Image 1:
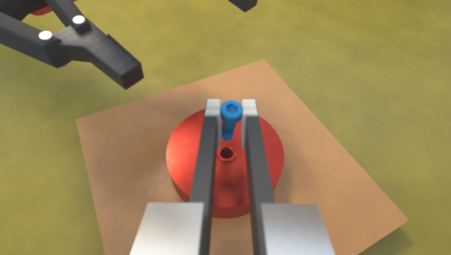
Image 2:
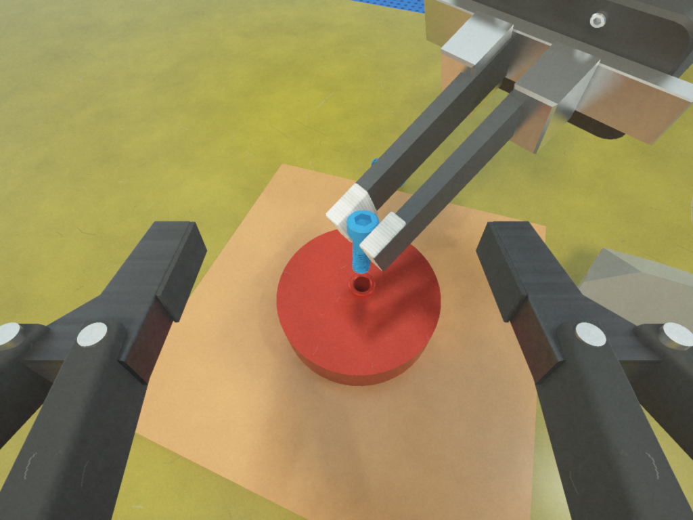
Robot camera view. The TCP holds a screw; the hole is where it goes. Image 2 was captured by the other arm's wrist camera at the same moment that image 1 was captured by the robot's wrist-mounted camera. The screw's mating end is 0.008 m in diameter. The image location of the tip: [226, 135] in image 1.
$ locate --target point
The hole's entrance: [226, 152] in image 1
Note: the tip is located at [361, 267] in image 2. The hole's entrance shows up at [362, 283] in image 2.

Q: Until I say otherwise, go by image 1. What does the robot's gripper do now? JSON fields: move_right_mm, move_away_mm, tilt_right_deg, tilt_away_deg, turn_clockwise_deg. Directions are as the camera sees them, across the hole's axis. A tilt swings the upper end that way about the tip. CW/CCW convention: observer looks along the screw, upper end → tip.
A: {"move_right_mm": 0.7, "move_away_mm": -1.4, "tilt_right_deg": -4, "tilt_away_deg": 5, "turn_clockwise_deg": 0}
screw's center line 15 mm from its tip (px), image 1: [229, 122]
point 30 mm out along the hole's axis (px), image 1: [228, 125]
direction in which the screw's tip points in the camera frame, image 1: [-0.10, 0.54, 0.84]
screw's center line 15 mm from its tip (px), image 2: [362, 244]
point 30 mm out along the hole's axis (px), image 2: [362, 248]
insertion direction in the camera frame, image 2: [0.04, 0.56, 0.83]
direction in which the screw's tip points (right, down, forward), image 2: [0.02, 0.64, 0.76]
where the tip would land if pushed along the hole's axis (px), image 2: [360, 286]
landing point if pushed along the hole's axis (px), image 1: [225, 150]

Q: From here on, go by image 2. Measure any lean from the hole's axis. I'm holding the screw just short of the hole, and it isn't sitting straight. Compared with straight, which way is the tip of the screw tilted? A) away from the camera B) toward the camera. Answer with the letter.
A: B

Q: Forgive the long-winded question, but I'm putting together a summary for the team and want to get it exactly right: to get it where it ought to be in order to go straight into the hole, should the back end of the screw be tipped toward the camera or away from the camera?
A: Toward
